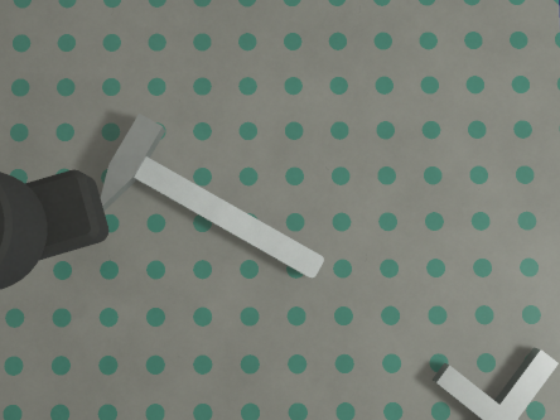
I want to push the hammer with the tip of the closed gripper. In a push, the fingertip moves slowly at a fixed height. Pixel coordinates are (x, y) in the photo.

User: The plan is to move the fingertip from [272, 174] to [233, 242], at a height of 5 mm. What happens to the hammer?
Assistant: It slides, and turns clockwise by about 20° (seen from above).
